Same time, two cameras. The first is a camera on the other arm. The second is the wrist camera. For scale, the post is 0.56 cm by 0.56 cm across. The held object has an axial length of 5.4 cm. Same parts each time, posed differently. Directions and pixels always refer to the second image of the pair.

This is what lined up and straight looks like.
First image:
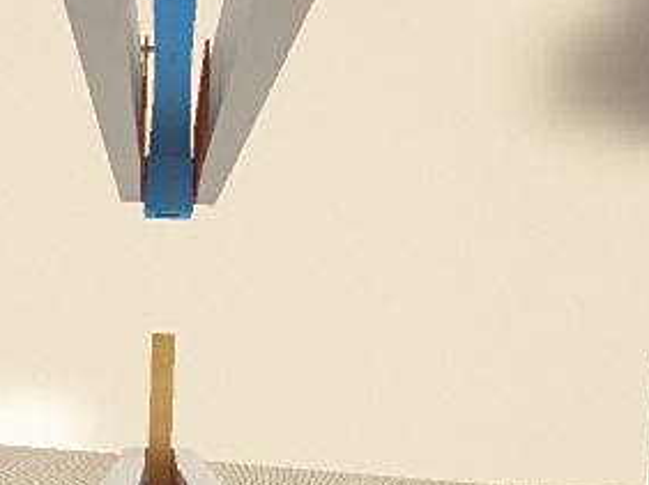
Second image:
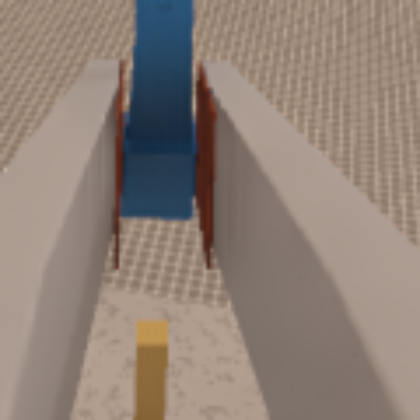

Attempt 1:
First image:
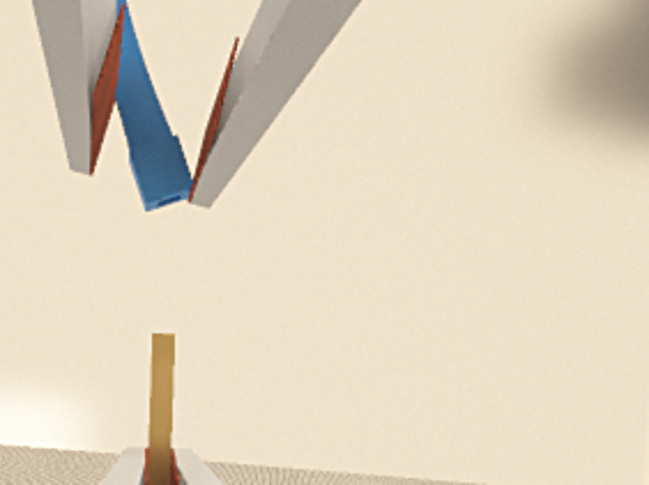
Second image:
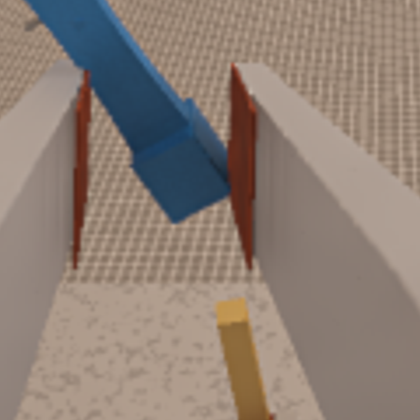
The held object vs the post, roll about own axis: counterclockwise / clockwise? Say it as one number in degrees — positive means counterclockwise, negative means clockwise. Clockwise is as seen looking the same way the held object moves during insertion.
1
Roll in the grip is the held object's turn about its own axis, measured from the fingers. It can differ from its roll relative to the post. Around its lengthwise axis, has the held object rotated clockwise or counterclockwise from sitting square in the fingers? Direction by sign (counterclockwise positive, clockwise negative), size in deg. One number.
-1
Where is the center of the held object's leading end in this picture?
[202, 188]
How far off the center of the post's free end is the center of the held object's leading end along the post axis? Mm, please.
32 mm

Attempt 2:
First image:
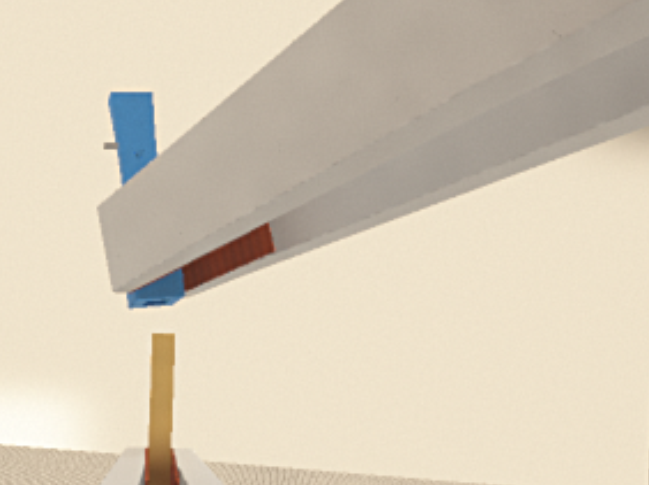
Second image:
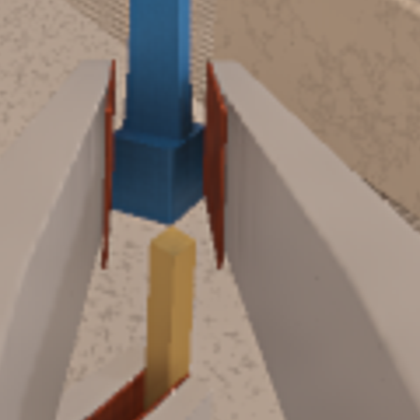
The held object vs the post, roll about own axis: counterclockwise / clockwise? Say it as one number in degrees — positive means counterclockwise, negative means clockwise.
13
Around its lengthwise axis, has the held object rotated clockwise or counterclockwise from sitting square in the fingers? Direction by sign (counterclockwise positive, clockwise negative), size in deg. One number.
-30
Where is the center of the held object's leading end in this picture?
[157, 203]
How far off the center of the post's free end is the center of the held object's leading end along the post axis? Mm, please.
7 mm

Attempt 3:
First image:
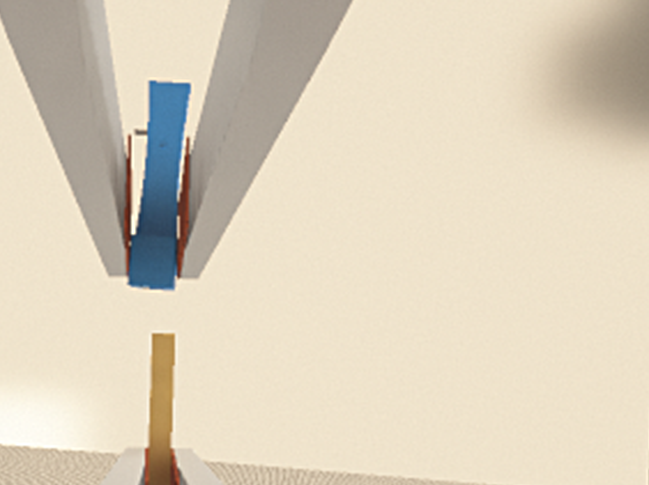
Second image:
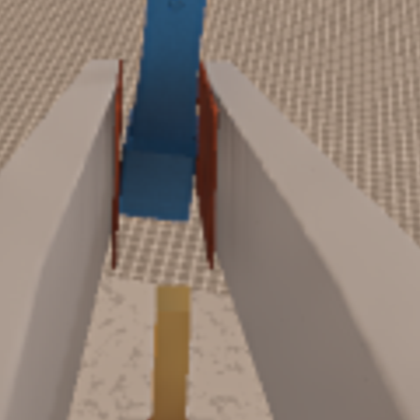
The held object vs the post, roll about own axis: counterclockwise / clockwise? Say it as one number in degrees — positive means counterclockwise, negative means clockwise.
-5
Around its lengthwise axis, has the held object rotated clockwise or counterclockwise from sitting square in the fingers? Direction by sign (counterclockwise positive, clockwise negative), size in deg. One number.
-5
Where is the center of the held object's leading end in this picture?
[155, 197]
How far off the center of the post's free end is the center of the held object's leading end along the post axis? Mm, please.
12 mm

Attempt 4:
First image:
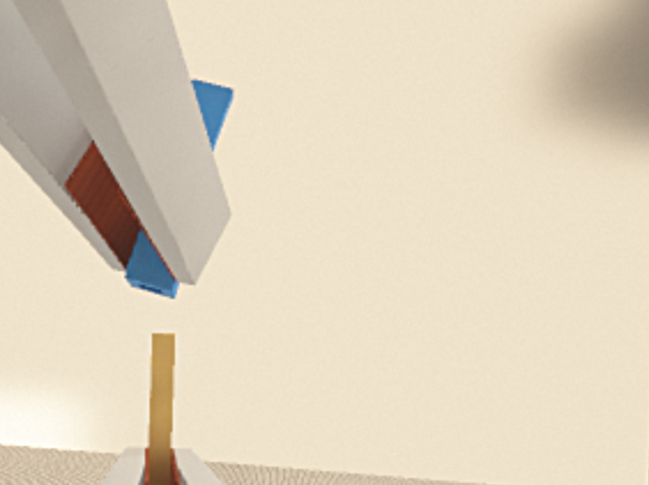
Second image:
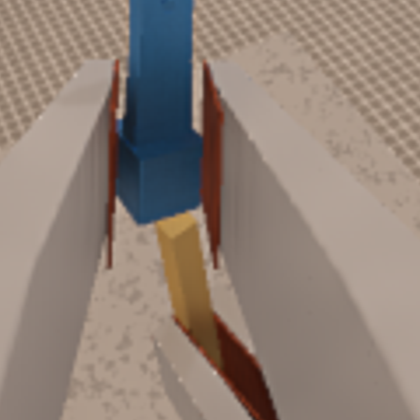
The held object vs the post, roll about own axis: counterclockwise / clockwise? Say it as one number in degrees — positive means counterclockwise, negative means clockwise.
-8
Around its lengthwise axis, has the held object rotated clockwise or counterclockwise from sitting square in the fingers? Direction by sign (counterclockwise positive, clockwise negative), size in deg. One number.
26
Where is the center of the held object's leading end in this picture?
[155, 197]
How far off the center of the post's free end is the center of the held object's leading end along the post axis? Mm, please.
11 mm
